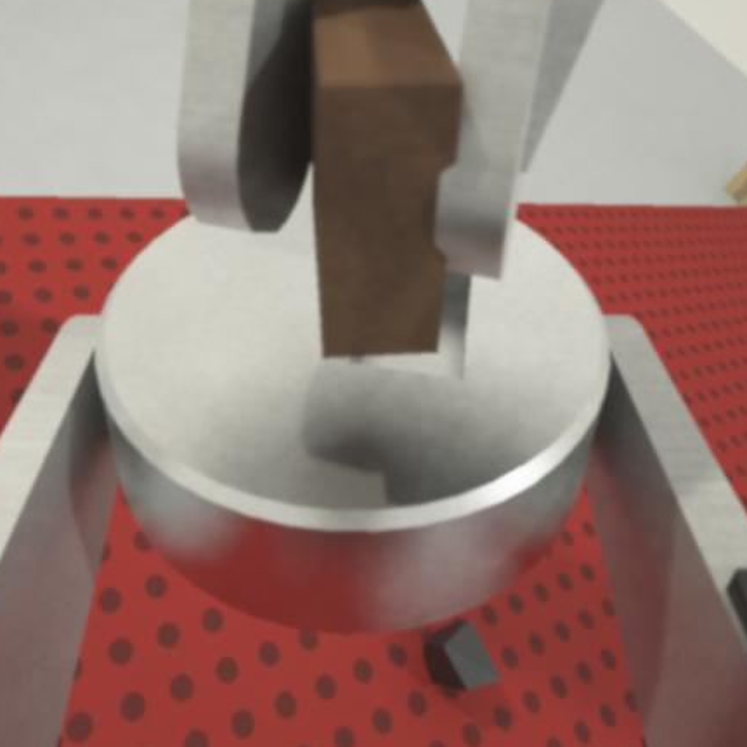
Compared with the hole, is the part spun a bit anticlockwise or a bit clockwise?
anticlockwise
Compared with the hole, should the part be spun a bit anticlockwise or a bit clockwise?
clockwise
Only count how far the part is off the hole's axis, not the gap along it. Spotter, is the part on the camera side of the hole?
Yes
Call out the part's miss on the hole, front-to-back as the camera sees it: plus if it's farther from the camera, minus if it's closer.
-14 mm
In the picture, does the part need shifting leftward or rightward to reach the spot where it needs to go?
It needs shifting rightward.
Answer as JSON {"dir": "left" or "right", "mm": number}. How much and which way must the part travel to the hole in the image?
{"dir": "right", "mm": 5}
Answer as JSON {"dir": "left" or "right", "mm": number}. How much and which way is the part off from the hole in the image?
{"dir": "left", "mm": 5}
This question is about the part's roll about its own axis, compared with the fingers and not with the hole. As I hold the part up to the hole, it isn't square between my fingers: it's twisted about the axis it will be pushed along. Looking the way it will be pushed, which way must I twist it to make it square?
Clockwise
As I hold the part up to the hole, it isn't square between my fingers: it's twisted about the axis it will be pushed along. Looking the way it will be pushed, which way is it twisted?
Counterclockwise
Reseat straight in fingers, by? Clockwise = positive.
+21°
